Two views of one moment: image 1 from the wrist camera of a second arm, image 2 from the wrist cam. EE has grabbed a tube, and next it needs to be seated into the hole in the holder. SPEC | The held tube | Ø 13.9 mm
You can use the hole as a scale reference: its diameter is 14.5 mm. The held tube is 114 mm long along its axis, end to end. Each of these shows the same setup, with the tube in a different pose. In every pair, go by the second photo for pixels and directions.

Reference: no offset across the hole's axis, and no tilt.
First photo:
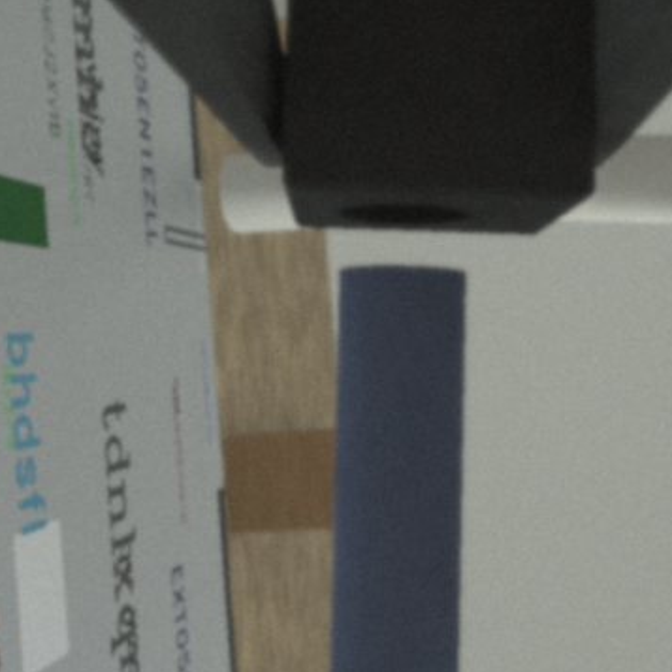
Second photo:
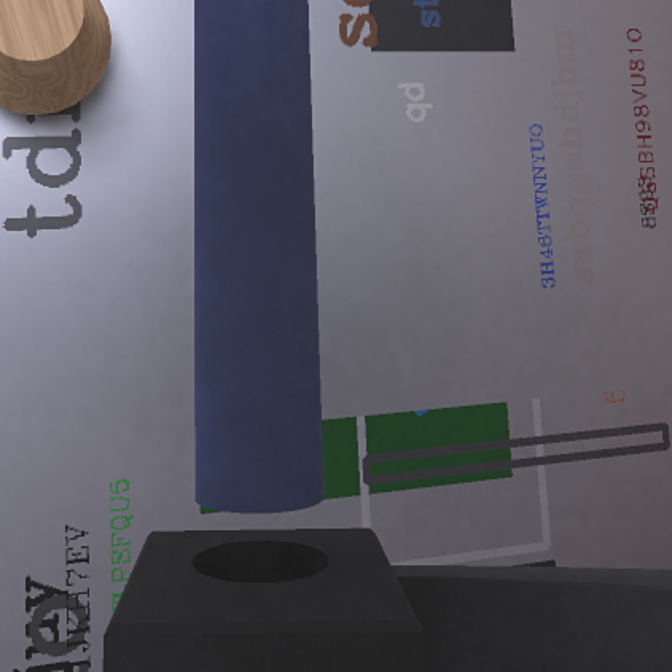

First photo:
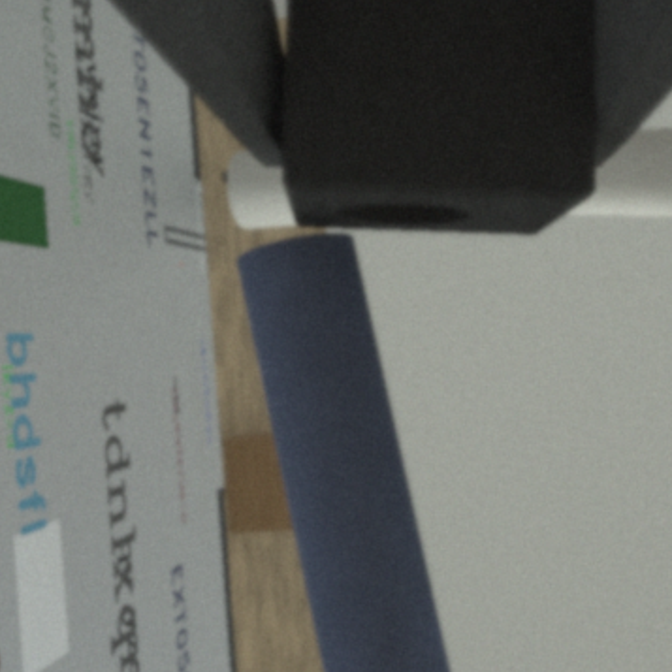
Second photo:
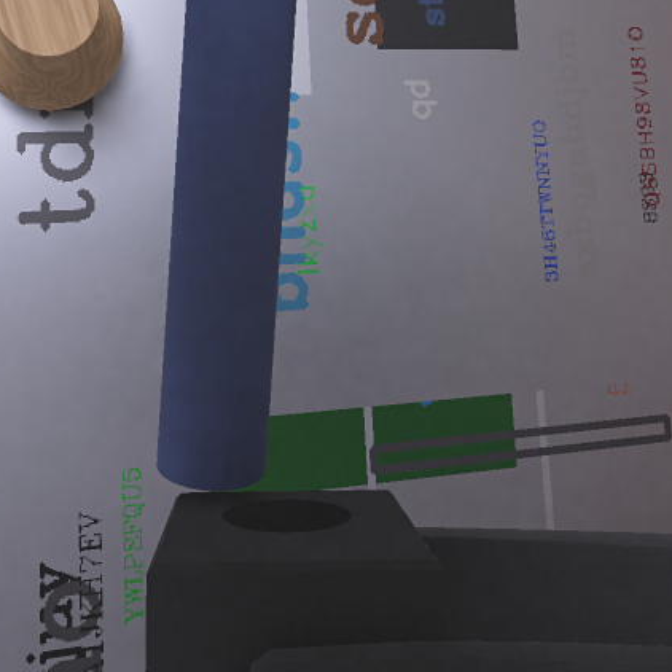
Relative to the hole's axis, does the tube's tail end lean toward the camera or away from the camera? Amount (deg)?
toward, 14 degrees
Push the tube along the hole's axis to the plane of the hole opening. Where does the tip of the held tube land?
(211, 491)

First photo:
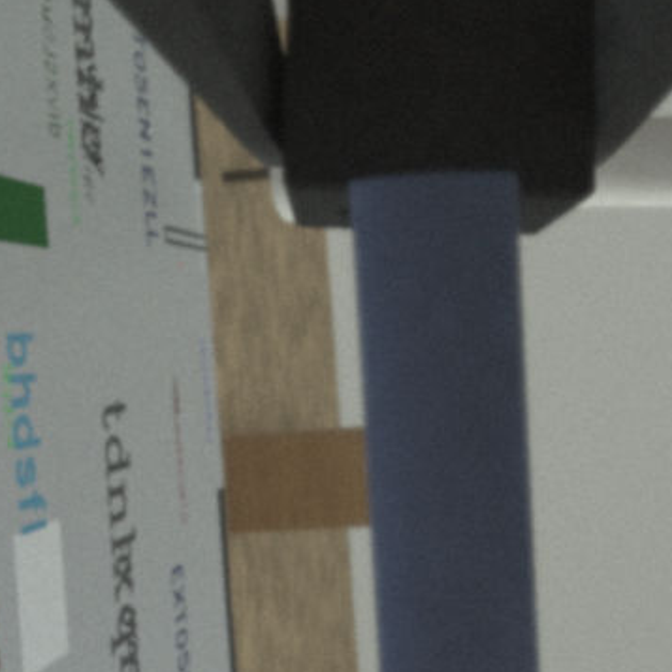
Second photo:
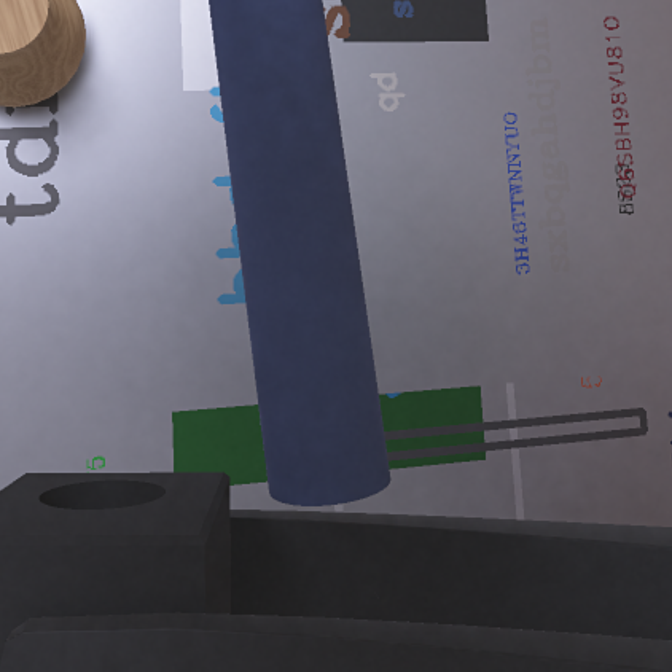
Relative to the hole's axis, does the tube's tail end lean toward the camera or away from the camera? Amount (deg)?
toward, 4 degrees
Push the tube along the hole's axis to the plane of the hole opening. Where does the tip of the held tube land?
(330, 494)

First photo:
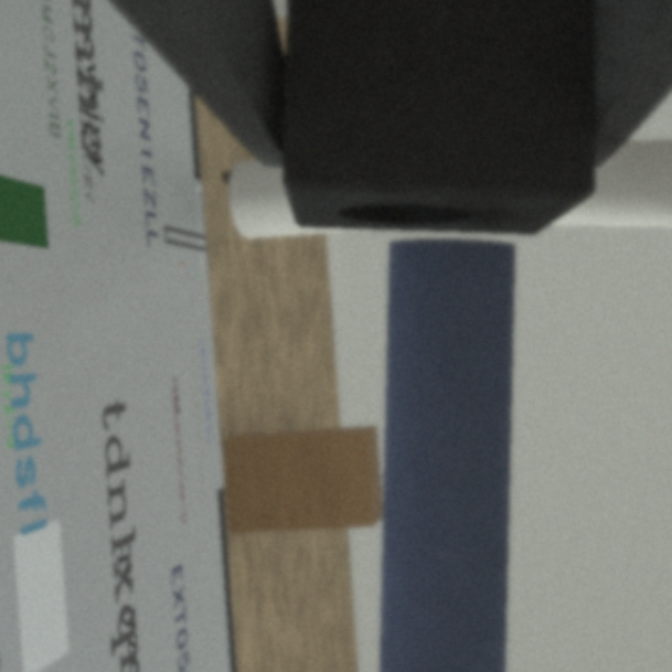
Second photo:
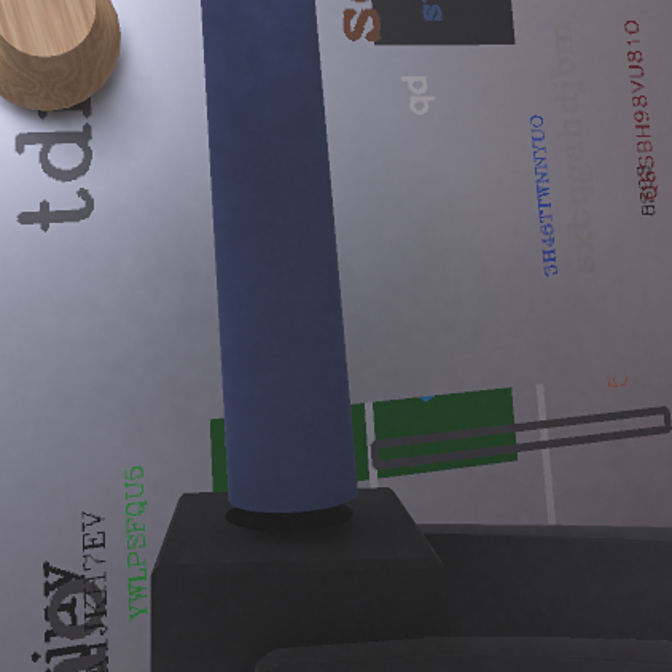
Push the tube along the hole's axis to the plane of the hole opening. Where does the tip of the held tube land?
(294, 526)

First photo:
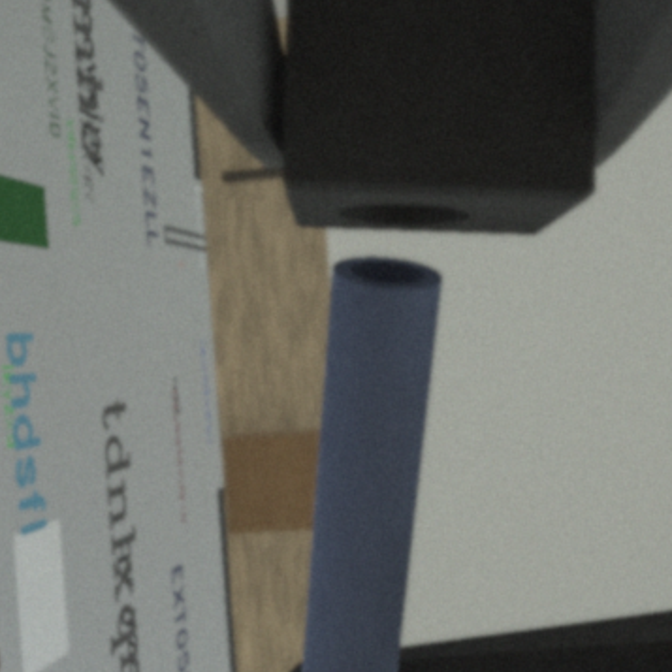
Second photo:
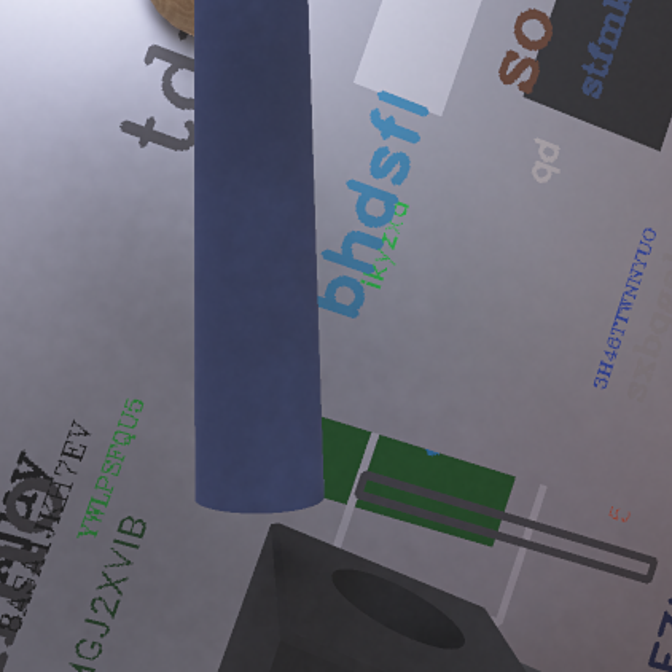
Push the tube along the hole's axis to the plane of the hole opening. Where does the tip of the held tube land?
(243, 540)

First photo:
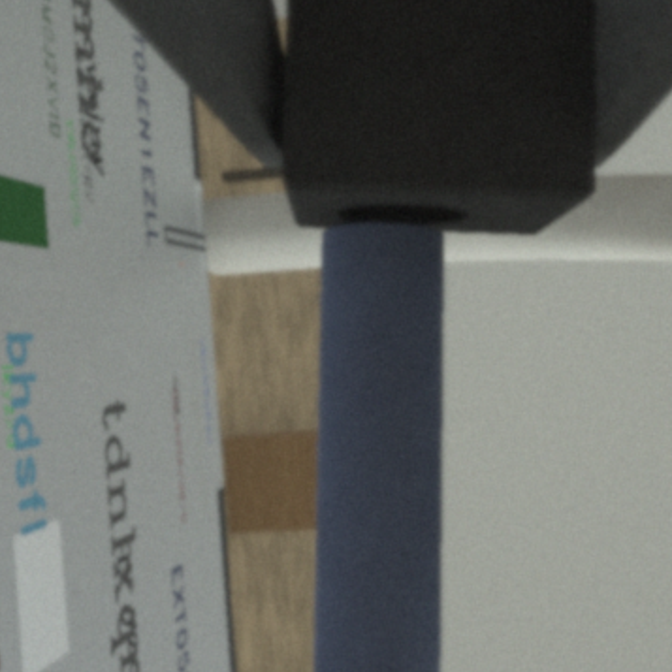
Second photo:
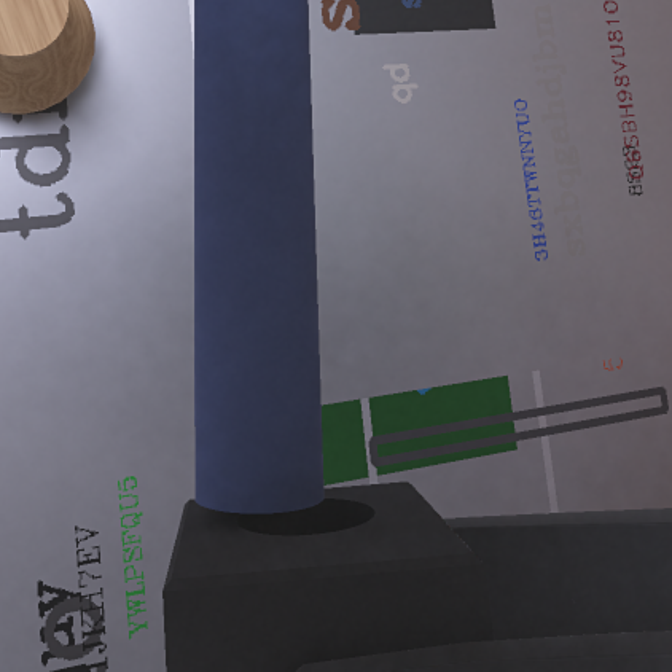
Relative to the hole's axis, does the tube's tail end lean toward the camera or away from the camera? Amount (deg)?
0 degrees
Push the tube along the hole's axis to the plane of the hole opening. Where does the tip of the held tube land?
(260, 514)
